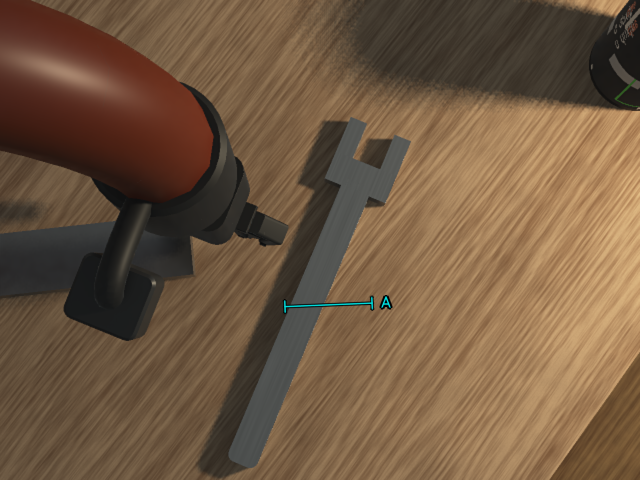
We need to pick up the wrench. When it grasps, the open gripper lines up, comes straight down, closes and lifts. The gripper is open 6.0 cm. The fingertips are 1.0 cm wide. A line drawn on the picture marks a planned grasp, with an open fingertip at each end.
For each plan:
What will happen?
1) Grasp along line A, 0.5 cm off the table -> It swings in the fingers, since they grip too far from its center of mass.
